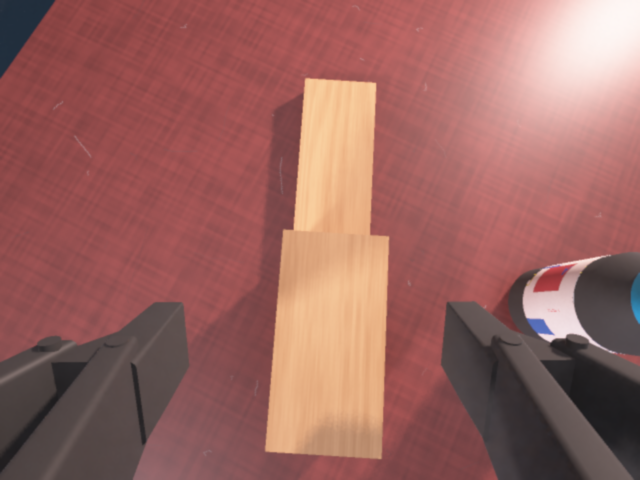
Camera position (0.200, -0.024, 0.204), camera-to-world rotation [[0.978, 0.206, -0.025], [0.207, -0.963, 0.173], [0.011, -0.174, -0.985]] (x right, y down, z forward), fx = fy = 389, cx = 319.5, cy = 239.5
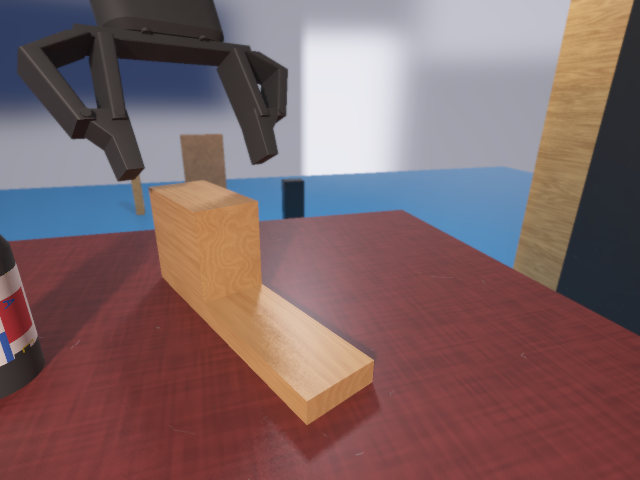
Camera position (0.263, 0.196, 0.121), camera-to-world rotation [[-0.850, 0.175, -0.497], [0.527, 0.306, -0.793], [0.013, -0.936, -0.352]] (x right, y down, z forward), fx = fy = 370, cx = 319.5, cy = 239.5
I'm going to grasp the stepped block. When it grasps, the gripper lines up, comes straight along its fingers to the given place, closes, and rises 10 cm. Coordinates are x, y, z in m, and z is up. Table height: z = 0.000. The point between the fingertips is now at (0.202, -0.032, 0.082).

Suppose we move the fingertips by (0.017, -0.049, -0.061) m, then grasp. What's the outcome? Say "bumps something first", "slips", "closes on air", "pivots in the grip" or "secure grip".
closes on air
